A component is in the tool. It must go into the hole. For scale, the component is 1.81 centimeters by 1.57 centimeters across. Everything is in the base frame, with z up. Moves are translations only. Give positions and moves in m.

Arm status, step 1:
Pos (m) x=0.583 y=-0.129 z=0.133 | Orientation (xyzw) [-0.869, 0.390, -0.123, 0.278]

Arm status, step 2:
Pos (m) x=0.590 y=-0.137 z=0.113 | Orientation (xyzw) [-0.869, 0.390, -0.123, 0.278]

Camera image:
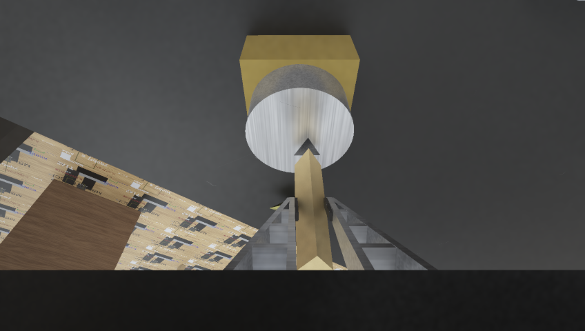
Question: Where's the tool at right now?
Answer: x=0.590 y=-0.137 z=0.113
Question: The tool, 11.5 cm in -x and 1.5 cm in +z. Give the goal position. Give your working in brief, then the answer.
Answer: Now at x=0.590 y=-0.137 z=0.113
Move by x=-0.115 y=0.000 z=0.015
x: 0.590 - 0.115 = 0.475
y: -0.137 + 0.000 = -0.137
z: 0.113 + 0.015 = 0.128
So: x=0.475 y=-0.137 z=0.128
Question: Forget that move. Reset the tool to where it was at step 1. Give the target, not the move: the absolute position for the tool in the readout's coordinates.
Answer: x=0.583 y=-0.129 z=0.133
